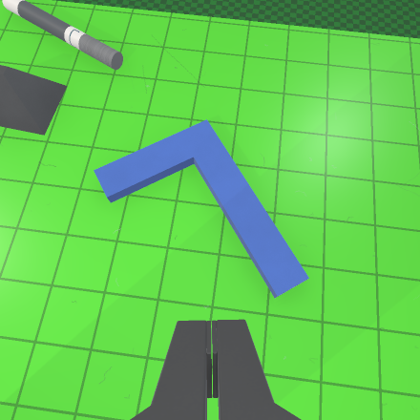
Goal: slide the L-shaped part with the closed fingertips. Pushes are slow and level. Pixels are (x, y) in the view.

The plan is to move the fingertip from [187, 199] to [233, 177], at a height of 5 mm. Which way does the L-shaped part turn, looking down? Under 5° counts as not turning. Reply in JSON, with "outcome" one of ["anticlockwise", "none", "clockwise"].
{"outcome": "none"}
